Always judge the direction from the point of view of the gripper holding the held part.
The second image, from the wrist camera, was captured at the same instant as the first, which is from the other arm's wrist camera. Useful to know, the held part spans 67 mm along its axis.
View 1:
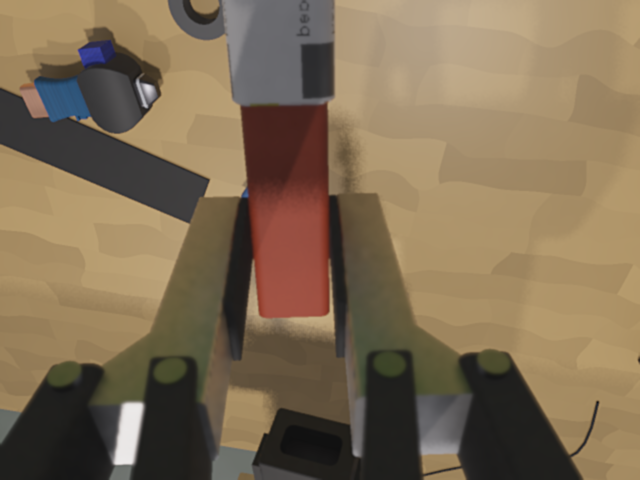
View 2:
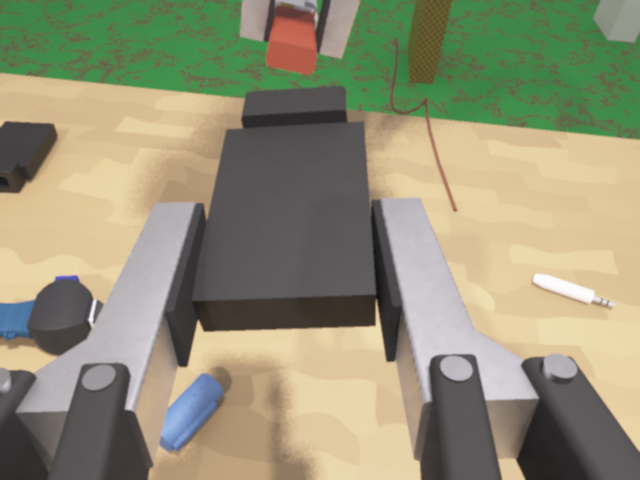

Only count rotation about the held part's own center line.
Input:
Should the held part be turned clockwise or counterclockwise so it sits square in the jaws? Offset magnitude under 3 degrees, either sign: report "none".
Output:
clockwise
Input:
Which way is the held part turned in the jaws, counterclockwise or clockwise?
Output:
counterclockwise
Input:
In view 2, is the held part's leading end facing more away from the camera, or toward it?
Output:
away
